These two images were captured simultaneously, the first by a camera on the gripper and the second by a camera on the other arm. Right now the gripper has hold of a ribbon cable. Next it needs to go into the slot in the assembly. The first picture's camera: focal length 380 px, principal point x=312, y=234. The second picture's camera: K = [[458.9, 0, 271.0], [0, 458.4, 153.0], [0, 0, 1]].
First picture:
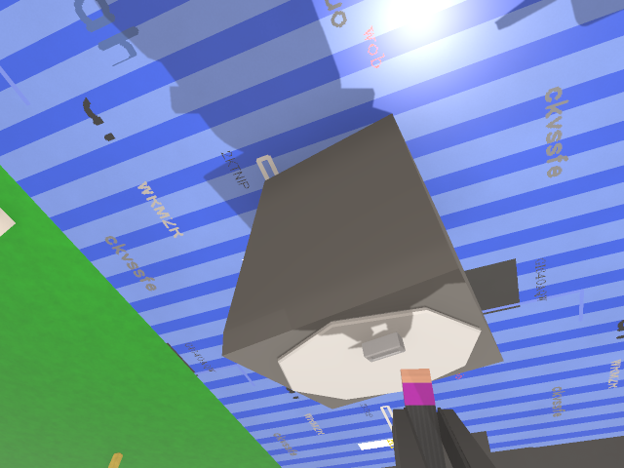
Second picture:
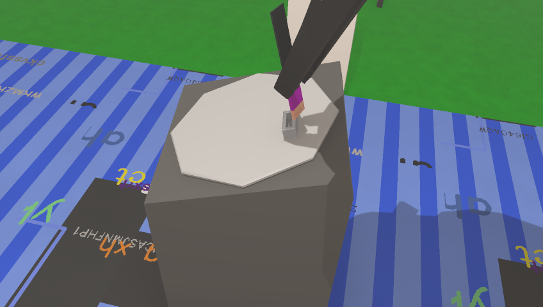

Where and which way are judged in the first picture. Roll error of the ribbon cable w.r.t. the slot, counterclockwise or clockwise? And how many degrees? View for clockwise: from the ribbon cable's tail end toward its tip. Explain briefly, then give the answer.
Across its tip, its midline runs from x=400, y=369 to x=429, y=369
Matched to the slot, that would run from x=401, y=371 to x=428, y=367
So it's rolled about 25° clockwise
Final answer: Clockwise, 25°
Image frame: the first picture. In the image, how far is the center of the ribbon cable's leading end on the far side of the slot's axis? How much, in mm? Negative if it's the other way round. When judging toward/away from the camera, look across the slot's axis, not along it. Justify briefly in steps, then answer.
The first picture: tip at x=414, y=369, slot at x=385, y=354
The second picture: tip at x=298, y=113, slot at x=288, y=119
Let g be the gap along the axis, d the offset away from the first picture's camera, and s the offset to the right in the first picture
s ≈ 7.8 mm
In the first picture it looks 5.6 mm out along the axis: 0.93 g + 0.38 d - 0.01 s = 5.6
In the second picture it looks 4.2 mm across the axis (right is positive): -0.91 d - 0.42 s = 4.2
Solving: g = 9.5 mm, d = -8.2 mm
Final answer: -8.2
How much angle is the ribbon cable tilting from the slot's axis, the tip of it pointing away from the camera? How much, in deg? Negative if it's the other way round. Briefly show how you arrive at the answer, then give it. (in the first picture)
If it were straight, the ribbon cable would be seen about 71° from end-on
It's seen about 73° from end-on
Its tail end leans 73 - 71 = 2° farther from the camera, so its tip points closer to the camera
Final answer: -2
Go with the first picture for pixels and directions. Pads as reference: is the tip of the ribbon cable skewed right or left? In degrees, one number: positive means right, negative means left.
1
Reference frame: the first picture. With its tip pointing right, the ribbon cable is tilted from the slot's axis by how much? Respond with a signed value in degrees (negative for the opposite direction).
7
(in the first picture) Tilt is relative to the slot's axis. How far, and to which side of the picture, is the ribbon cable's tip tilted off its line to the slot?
7° to the right
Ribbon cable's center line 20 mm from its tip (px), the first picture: x=425, y=445
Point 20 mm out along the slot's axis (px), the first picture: x=400, y=419
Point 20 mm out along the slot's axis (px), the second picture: x=279, y=79
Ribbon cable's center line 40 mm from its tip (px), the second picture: x=278, y=13
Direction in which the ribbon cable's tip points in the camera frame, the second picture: [0.21, 0.80, 0.56]
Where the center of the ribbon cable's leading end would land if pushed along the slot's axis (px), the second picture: x=302, y=132
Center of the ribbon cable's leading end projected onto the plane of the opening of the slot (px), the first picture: x=406, y=339
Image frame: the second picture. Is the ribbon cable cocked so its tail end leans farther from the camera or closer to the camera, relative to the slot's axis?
Farther
